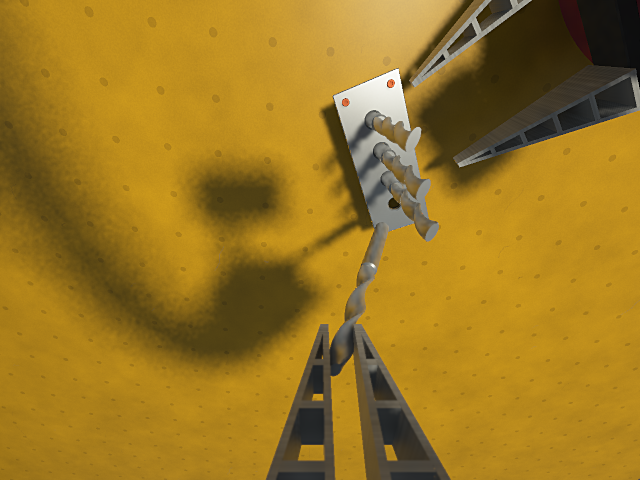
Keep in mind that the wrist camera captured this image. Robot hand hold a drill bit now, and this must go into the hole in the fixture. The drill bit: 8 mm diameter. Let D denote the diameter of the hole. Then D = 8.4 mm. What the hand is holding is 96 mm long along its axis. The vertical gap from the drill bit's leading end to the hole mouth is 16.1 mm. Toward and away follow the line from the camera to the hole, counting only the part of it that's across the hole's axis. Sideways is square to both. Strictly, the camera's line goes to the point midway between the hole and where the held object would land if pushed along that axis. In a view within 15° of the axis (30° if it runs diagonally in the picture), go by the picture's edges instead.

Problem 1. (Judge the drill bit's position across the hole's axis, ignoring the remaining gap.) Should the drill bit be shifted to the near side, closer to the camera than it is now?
Yes
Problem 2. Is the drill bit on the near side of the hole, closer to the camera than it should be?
No
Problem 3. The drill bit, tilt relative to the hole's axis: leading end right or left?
right
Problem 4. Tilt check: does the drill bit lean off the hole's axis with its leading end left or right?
right
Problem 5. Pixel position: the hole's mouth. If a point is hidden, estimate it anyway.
(395,203)
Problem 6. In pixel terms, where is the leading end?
(382,227)
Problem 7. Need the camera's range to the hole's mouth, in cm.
17.9 cm
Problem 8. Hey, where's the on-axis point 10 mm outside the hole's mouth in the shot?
(399,209)
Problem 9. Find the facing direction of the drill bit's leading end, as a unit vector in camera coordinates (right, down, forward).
[0.34, -0.50, 0.80]
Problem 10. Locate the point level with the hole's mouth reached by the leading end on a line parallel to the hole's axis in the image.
(377,216)
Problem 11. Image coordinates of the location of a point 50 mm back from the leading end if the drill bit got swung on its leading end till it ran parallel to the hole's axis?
(405,277)
